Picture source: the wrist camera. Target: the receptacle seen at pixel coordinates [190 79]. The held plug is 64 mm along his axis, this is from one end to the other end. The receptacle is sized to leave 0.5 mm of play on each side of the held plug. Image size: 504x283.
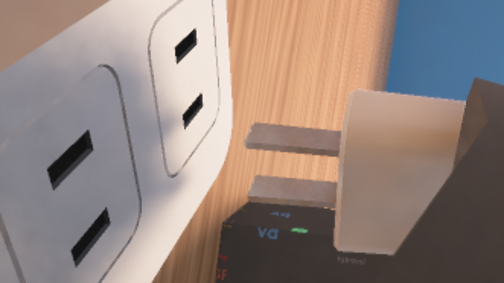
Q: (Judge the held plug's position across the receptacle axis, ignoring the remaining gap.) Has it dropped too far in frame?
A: Yes
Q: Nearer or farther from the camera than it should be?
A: farther
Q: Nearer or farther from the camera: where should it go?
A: nearer
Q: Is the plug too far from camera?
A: Yes
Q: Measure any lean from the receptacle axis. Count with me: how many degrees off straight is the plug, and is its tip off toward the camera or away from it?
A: 3 degrees, toward the camera.
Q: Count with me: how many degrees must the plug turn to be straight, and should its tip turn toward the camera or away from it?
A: 3 degrees, away from the camera.
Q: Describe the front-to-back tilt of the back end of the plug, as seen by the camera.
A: Leaning away from the camera
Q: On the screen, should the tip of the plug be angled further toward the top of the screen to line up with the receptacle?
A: Yes
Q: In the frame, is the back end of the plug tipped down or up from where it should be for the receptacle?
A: up
